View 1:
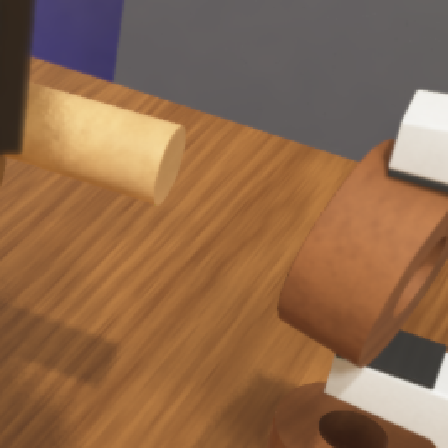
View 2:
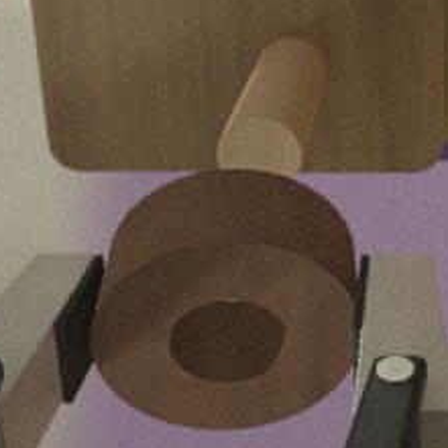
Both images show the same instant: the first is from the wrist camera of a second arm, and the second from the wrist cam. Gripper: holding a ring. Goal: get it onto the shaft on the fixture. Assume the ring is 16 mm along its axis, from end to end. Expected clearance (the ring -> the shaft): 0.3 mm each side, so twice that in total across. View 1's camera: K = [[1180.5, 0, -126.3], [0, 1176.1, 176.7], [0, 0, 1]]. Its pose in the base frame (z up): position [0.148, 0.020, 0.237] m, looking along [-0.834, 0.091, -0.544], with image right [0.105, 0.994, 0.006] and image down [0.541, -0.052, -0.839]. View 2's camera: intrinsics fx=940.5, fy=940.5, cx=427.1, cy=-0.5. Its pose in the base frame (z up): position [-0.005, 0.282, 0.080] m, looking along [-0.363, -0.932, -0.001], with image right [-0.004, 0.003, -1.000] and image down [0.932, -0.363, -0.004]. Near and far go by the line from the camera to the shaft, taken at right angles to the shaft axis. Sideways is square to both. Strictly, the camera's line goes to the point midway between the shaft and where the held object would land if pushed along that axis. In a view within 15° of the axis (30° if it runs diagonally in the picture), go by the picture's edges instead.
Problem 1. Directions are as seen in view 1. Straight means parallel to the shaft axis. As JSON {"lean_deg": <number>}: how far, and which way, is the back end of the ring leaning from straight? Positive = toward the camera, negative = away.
{"lean_deg": 6}

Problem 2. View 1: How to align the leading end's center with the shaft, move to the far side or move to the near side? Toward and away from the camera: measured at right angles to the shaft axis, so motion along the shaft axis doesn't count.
far side

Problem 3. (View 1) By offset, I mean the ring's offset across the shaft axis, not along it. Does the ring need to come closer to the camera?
No.
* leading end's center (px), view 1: (336, 230)
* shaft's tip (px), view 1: (170, 165)
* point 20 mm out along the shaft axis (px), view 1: (270, 195)
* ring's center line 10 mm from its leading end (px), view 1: (387, 258)
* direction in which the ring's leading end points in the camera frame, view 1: [-0.71, -0.48, 0.51]
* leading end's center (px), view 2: (234, 262)
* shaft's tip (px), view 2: (259, 156)
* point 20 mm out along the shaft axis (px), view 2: (239, 207)
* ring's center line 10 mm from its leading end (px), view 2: (231, 309)
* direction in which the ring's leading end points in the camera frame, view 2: [-0.13, -0.48, 0.87]
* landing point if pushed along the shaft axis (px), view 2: (268, 167)
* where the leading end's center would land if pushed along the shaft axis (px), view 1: (164, 177)
